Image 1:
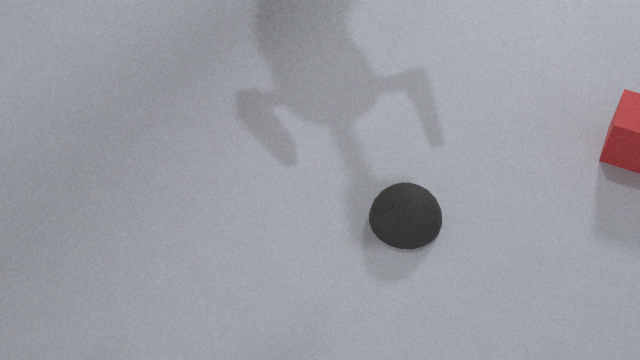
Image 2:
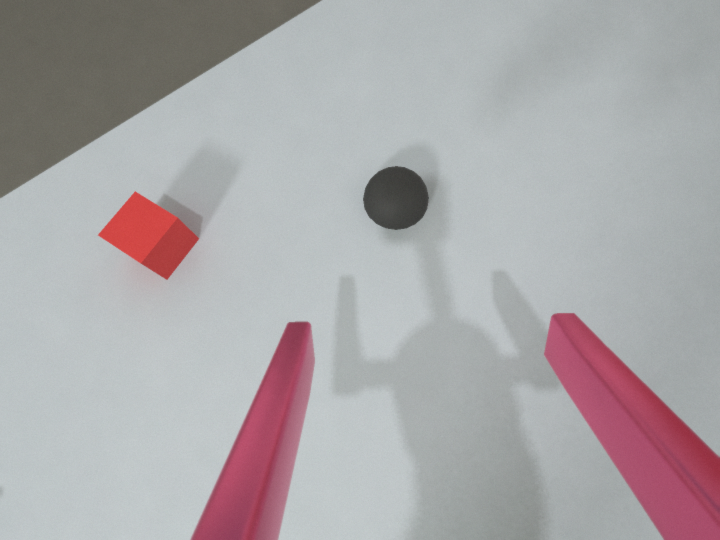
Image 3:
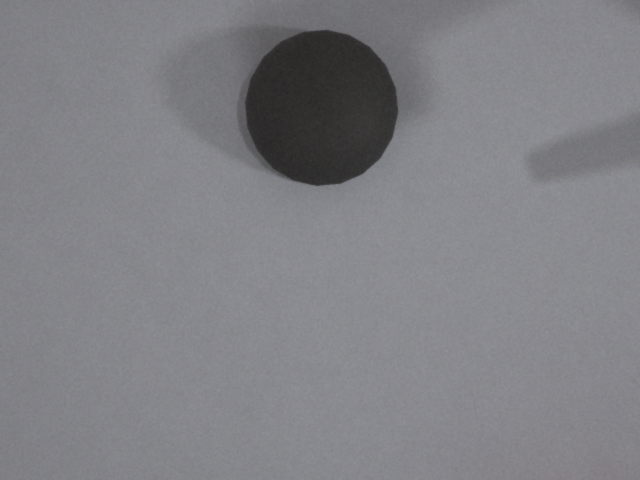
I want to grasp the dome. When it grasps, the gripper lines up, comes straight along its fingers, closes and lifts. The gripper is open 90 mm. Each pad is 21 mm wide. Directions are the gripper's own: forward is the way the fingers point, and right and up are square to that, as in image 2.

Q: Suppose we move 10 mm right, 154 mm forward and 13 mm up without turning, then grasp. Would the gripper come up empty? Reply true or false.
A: true

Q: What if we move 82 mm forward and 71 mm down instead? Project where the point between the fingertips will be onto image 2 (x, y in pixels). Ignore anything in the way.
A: [407, 353]

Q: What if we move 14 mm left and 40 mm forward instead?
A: [386, 289]

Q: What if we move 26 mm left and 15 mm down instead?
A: [362, 372]

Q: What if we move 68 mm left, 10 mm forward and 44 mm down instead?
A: [273, 409]

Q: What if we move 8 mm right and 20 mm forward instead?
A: [442, 311]

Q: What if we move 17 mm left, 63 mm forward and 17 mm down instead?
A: [379, 296]

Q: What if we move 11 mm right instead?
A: [458, 338]

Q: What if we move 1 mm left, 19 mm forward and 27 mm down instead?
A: [418, 363]
